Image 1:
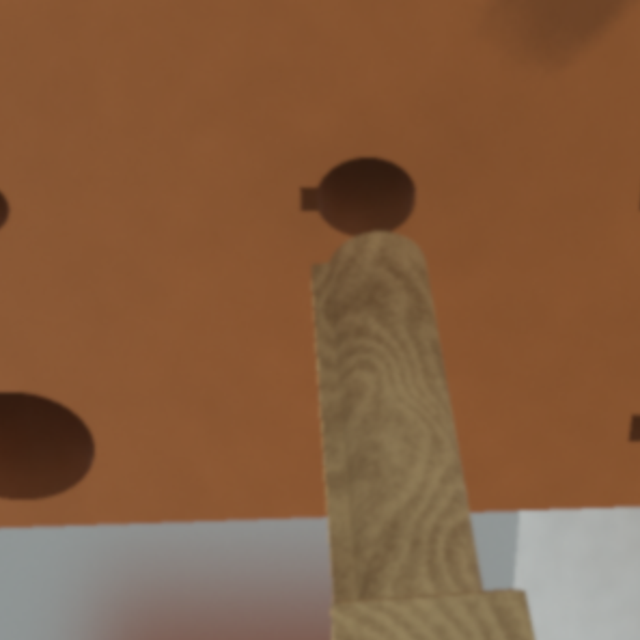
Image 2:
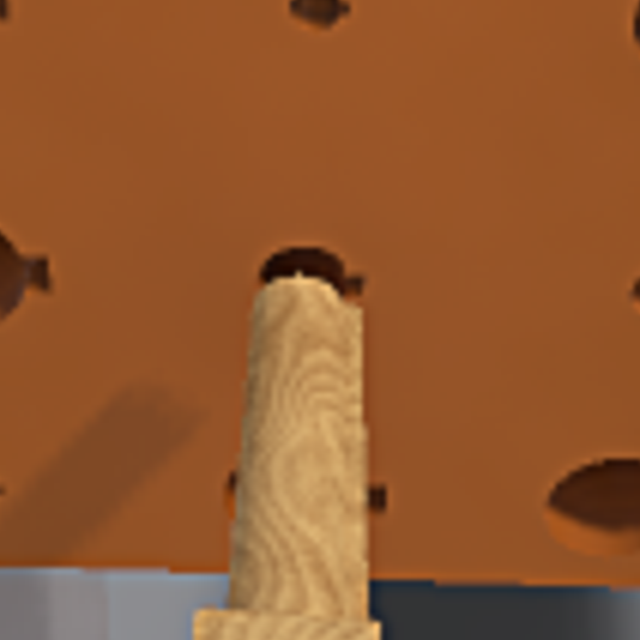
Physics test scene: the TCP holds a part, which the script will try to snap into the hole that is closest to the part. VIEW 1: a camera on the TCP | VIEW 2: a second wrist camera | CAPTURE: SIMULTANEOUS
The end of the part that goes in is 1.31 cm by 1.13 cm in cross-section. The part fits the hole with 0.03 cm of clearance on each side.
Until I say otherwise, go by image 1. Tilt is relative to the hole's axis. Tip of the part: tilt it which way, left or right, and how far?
2.4° to the right

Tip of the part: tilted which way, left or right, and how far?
2.4° to the left

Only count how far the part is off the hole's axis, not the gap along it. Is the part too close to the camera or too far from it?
Too far

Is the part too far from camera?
Yes

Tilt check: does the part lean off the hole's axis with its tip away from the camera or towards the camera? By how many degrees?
towards, 0.2 deg
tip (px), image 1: x=376, y=270
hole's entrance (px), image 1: x=366, y=198
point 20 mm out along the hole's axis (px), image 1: x=373, y=315
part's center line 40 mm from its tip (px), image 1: x=415, y=569
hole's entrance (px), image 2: x=303, y=283
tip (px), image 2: x=298, y=312
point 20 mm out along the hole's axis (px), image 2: x=306, y=394
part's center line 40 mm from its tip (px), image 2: x=287, y=590
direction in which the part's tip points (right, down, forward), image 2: [0.08, -0.50, 0.86]
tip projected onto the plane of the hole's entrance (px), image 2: x=297, y=264
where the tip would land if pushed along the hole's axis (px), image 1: x=373, y=218
